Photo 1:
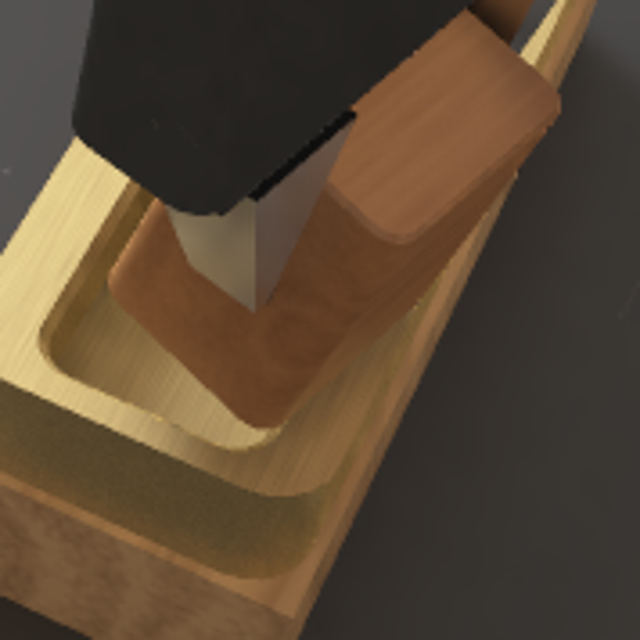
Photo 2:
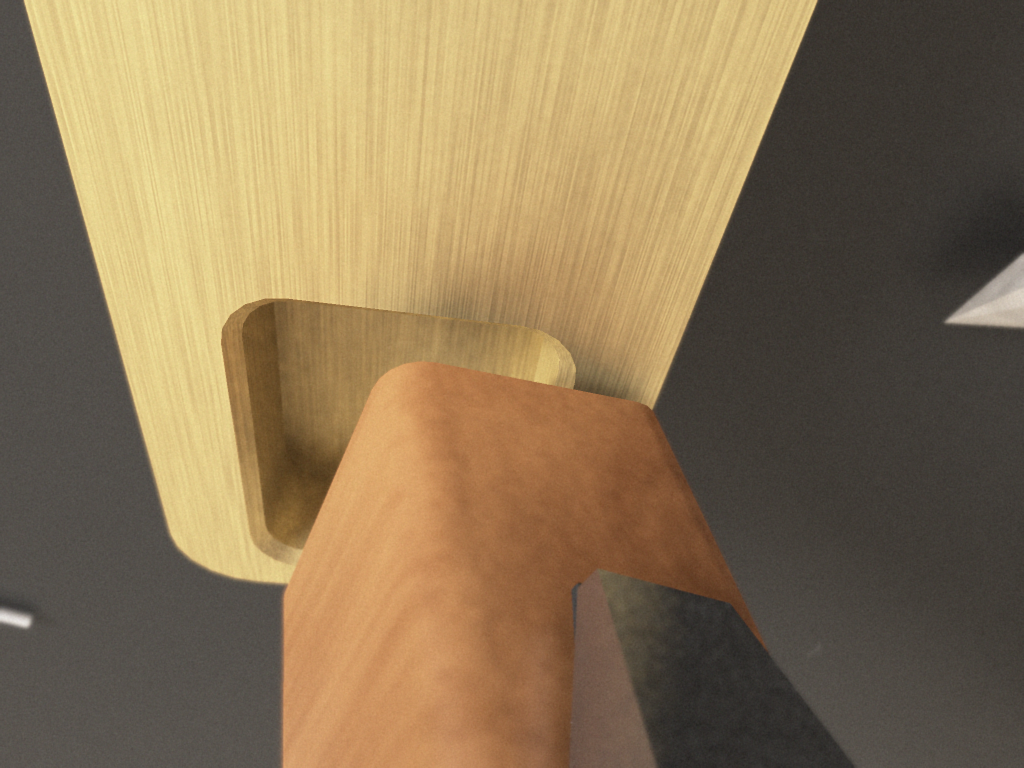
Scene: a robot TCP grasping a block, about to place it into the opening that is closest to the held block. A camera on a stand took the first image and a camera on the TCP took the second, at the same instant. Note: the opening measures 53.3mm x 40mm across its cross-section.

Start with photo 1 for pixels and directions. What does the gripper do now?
Swing the block's tail end 12° left, pivoting on its leading end. Turn it 16° counterclockwise, as seen from its tail end. Move the block 9.6 mm left and 1.2 mm away from the camera. Then slide it straight in.

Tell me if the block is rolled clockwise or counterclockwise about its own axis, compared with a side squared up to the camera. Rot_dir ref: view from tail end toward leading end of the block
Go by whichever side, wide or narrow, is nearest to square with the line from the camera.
Clockwise
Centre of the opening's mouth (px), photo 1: x=206, y=294
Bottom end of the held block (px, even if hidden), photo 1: x=266, y=288
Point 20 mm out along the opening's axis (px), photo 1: x=225, y=220
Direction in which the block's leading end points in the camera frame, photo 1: [-0.30, 0.62, 0.72]
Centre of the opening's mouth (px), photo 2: x=394, y=466
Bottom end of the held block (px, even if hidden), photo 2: x=460, y=512
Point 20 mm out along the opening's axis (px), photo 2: x=377, y=591
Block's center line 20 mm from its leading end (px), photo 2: x=487, y=646
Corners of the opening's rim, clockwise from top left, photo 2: x=232, y=305, x=569, y=344, x=506, y=577, x=265, y=557
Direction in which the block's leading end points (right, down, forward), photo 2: [-0.21, -0.68, 0.70]
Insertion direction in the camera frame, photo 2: [0.00, -0.70, 0.71]
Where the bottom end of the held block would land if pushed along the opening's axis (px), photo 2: x=462, y=470
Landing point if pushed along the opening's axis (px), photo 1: x=259, y=315
